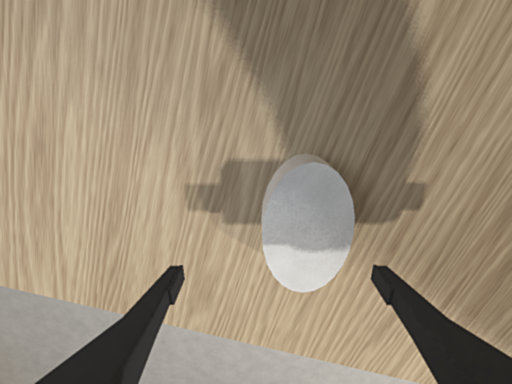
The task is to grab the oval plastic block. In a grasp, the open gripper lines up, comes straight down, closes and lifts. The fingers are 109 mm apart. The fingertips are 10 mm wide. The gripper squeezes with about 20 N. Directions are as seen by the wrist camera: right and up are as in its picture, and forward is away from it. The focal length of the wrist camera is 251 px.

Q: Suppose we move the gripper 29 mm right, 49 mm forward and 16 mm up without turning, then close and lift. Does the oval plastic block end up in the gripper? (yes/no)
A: yes

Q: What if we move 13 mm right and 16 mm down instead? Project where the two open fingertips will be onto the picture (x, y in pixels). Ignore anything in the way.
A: [207, 299] and [394, 299]

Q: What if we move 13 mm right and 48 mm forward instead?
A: [218, 252] and [359, 251]

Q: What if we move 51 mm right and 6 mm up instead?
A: [271, 261] and [459, 261]

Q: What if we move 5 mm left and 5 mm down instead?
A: [175, 280] and [362, 280]

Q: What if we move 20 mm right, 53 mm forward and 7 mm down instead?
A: [228, 259] and [365, 259]

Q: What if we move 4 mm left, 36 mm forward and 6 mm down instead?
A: [193, 264] and [343, 264]

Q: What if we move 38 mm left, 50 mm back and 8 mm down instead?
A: [50, 334] and [332, 335]

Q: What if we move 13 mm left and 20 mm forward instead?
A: [174, 262] and [338, 261]
